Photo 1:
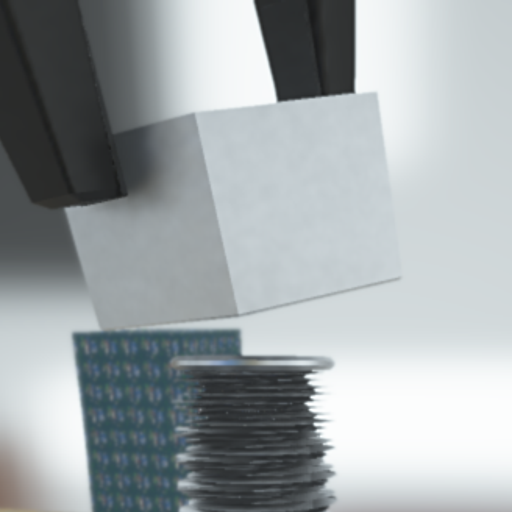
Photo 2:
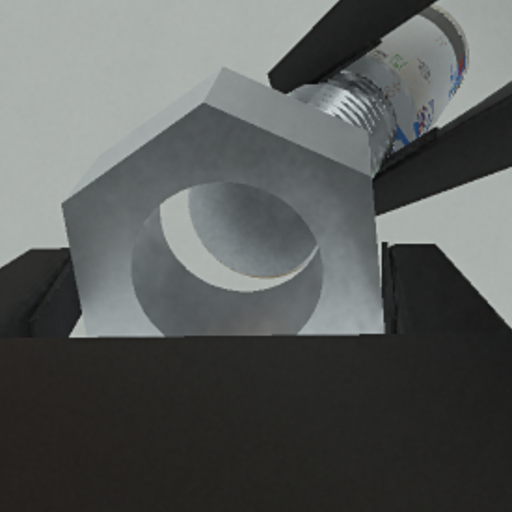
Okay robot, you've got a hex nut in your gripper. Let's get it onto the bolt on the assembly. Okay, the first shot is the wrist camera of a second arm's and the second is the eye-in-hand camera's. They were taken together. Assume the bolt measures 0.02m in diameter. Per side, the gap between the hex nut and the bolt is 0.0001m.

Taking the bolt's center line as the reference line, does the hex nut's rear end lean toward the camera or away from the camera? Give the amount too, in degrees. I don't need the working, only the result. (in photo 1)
toward, 10°
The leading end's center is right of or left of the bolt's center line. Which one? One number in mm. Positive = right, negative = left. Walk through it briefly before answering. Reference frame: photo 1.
Leading end at (258, 296), bolt at (254, 356)
Gap along the axis ≈ 6.6 mm
Pushed straight on, it lands at (260, 356)
Its miss has a component of 6.6 px right
Scale that way ≈ 8.6 px/mm
Offset = 6.6 / 8.6 = 0.8 mm
Final answer: +0.8
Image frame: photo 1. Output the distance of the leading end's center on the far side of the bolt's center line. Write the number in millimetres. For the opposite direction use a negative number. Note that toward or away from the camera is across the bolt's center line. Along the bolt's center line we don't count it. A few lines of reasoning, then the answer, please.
Photo 1: leading end at (258, 296), bolt at (254, 356)
Photo 2: leading end at (243, 215), bolt at (255, 210)
Let g be the gap along the axis, d the offset away from photo 1's camera, and s the offset to the right in photo 1
s ≈ 0.8 mm
In photo 1 it looks 6.7 mm out along the axis: 1.0 g - 0.02 d = 6.7
In photo 2 it looks 1.5 mm out along the axis: 0.46 g + 0.89 d - 0.06 s = 1.5
Solving: g = 6.7 mm, d = -1.7 mm
Final answer: -1.7
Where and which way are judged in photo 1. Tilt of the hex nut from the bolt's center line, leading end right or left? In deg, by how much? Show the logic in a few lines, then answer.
Leading end at (258, 296)
10 mm back along its center line: (239, 201)
If it were straight, that would be at (256, 201)
The difference has a component of 16.7 px left
At about 9.16 px/mm, that's 16.7 / 9.16 = 1.8 mm
Its rear end leans asin(1.8 / 10) = 10° that way, so its leading end points right
Final answer: right, 10°
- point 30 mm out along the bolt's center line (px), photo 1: (245, 73)
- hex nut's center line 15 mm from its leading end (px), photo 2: (229, 265)
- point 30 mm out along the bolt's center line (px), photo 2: (156, 307)
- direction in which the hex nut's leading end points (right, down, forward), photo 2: [0.00, -0.31, 0.95]
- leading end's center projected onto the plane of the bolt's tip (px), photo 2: (260, 198)
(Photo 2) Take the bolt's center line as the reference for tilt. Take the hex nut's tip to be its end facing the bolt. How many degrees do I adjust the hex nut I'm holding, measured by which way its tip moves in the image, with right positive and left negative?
14°
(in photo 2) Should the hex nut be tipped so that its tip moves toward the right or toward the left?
Its tip should move toward the right.
